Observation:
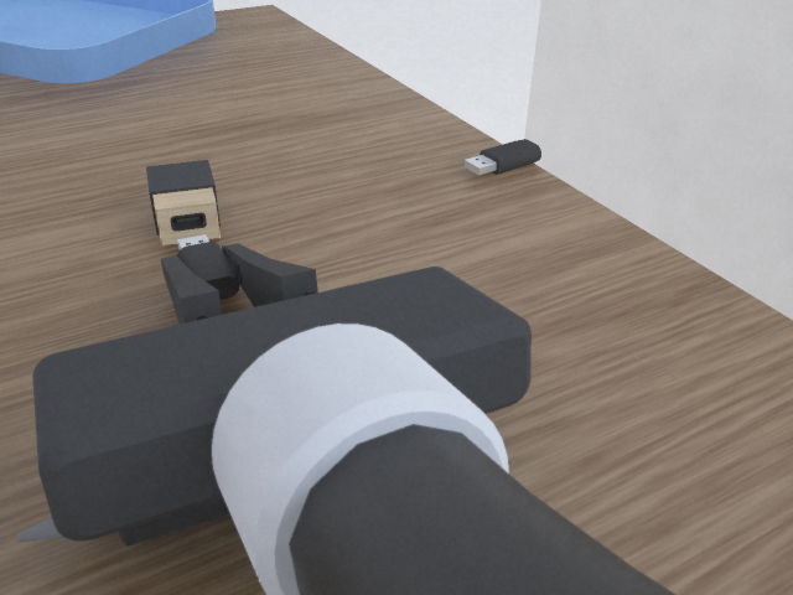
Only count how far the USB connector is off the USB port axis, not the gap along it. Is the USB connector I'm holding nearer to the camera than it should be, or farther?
It's farther than it should be.
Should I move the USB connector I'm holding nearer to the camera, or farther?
I should move it nearer.
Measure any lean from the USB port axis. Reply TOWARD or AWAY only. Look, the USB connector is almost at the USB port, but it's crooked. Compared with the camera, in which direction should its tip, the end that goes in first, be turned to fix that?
TOWARD
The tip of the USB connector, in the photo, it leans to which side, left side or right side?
left
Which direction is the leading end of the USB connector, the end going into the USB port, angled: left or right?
left
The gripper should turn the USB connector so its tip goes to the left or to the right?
So the tip goes to the right.
